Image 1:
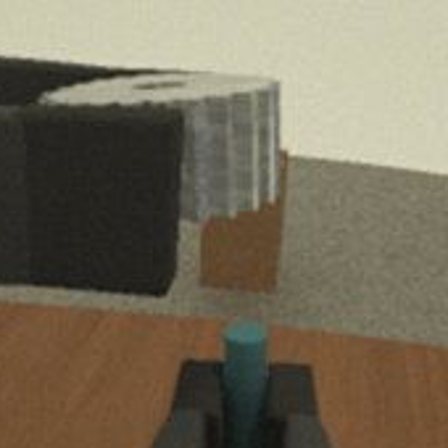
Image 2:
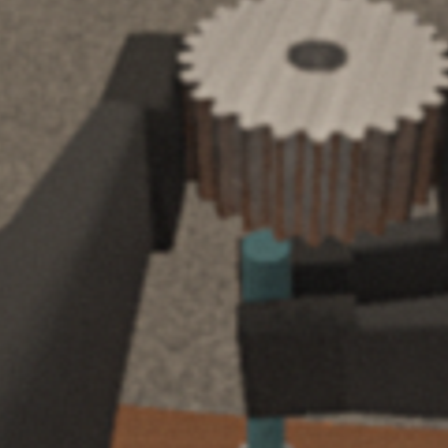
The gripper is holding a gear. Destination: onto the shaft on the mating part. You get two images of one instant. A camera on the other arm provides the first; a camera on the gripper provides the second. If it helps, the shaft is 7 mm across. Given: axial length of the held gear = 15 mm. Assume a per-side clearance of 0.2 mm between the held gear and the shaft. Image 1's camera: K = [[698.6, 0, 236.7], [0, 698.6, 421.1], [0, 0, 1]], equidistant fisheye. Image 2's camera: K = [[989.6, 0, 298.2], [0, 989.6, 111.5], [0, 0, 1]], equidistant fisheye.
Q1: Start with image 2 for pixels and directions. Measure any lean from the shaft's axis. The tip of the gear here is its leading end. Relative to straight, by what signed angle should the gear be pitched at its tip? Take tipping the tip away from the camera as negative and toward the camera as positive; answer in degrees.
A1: +2°

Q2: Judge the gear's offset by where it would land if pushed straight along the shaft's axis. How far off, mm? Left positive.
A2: -6.1 mm

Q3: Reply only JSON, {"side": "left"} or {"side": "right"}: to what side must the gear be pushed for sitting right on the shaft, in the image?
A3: {"side": "left"}

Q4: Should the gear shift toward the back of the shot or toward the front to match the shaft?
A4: Toward the back
